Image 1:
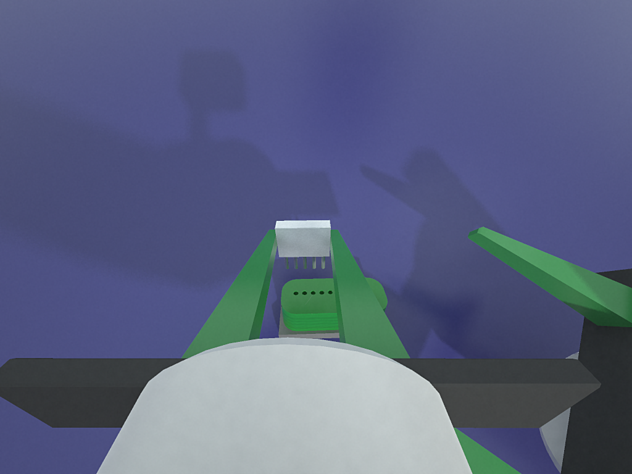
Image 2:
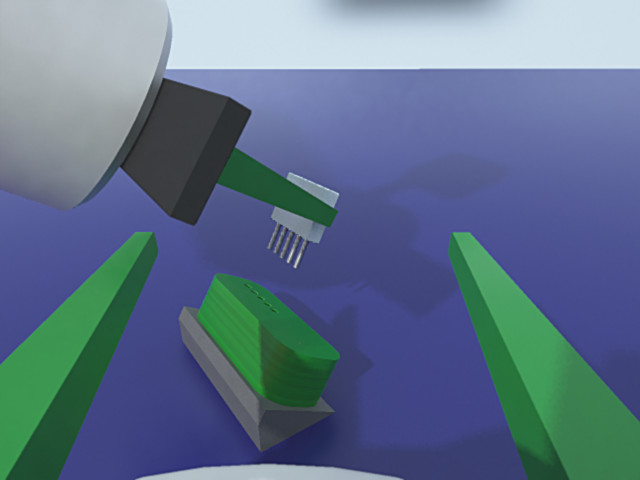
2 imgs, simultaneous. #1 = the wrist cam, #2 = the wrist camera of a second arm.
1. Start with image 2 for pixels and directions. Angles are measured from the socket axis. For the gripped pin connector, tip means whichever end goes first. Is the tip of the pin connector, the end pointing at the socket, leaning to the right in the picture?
Yes
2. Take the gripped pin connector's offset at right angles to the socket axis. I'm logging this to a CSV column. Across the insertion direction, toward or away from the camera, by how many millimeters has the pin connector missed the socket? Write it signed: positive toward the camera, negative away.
-7
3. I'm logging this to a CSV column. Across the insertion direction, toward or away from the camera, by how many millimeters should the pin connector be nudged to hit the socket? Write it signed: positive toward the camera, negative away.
7
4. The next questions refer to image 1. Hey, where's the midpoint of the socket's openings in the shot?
(313, 292)
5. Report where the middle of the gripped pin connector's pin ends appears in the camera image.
(305, 267)
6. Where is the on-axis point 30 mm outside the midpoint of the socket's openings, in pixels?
(313, 254)
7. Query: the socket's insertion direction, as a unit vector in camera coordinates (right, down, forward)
[0.00, 0.81, 0.59]
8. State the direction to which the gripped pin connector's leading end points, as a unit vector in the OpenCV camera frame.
[0.02, 0.78, 0.62]
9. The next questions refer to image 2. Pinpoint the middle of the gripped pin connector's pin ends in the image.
(282, 257)
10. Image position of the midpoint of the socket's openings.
(260, 297)
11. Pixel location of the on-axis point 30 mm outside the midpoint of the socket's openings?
(294, 224)
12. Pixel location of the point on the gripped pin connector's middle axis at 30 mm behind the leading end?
(312, 184)
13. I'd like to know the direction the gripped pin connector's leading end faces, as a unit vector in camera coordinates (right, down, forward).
[-0.39, 0.92, 0.11]
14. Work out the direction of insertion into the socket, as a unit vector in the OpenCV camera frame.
[-0.42, 0.90, 0.11]
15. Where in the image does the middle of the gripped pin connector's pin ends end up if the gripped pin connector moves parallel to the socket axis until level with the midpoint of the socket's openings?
(265, 294)
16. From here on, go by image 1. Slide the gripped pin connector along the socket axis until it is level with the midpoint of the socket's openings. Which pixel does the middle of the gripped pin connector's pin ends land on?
(305, 286)
